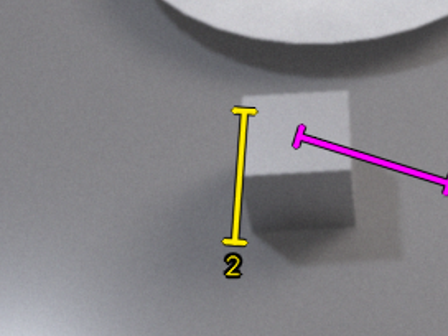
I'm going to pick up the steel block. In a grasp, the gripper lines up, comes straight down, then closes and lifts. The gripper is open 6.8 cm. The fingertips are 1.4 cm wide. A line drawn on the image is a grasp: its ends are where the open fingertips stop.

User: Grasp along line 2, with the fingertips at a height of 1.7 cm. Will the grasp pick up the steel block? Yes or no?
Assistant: Yes
